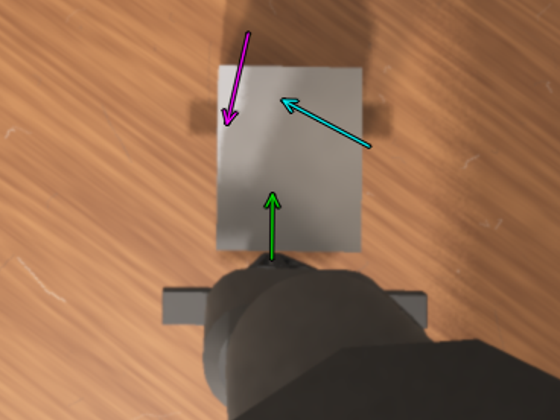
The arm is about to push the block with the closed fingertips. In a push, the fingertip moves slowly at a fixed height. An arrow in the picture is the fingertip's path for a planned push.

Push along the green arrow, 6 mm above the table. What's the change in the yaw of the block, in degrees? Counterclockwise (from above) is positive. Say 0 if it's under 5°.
0
